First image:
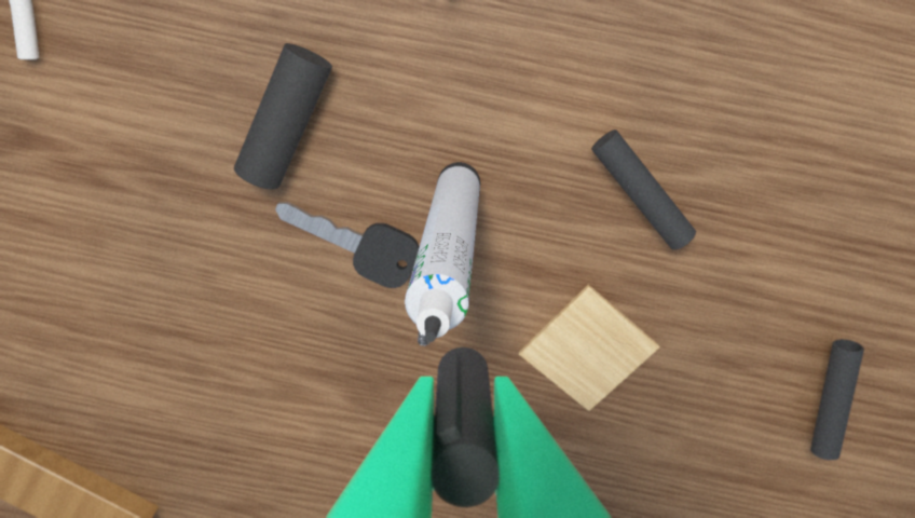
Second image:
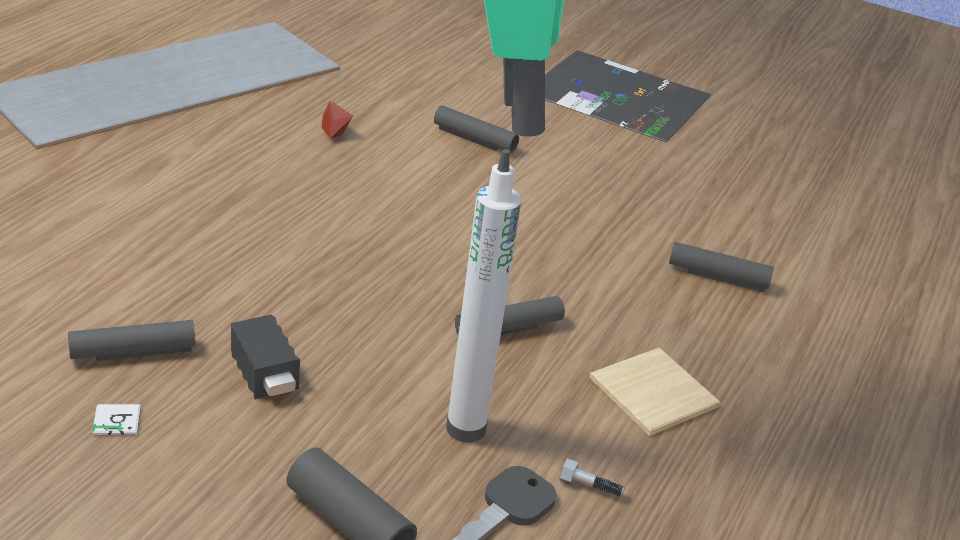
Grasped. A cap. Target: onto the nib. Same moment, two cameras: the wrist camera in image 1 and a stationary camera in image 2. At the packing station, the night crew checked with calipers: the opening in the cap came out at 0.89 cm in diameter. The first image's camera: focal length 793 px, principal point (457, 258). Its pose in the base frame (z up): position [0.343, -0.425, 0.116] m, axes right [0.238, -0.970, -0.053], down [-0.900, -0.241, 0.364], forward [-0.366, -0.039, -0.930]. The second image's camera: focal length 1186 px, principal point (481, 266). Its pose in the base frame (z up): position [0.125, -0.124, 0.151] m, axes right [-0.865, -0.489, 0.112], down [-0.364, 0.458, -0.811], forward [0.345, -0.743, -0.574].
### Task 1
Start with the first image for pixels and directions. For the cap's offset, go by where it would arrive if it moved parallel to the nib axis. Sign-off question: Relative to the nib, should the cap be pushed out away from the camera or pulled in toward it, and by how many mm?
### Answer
In toward the camera, 4.1 mm

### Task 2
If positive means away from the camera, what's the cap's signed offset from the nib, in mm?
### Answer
+4.1 mm

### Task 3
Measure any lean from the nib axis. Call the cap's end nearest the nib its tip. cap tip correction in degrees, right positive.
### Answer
2

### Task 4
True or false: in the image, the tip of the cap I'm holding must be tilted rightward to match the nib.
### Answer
True

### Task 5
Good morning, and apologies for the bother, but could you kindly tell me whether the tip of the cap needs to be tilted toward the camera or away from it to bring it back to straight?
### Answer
Toward

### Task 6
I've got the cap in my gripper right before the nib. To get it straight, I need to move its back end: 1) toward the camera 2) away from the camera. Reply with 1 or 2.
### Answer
2

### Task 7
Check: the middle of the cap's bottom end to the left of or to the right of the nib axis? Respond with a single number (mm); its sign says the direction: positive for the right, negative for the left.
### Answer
8.0

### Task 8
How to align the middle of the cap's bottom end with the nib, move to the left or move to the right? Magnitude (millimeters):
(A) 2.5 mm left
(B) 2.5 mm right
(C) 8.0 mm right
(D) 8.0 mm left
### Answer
D
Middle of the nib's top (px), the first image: (430, 337)
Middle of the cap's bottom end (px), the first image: (462, 370)
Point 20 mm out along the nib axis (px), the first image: (421, 384)
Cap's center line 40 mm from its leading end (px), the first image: (464, 455)
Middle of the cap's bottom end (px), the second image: (528, 130)
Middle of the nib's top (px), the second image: (505, 151)
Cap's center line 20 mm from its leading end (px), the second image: (527, 72)
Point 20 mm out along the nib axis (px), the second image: (513, 95)
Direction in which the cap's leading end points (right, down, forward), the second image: [0.03, 0.87, 0.50]
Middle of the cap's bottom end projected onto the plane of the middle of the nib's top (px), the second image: (526, 144)
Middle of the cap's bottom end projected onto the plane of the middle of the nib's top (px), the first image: (464, 358)

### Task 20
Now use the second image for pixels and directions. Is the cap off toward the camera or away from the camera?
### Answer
away from the camera

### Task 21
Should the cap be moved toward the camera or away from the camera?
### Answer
toward the camera
